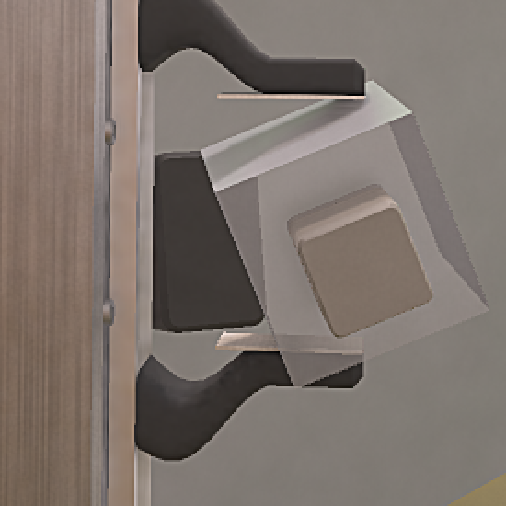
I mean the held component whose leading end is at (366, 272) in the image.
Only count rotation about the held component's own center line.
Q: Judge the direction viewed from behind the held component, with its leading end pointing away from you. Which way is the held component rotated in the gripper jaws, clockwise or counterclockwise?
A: clockwise
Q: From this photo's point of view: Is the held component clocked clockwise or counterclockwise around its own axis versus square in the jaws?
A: counterclockwise
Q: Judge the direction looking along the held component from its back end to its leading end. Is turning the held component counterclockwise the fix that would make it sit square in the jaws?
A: yes
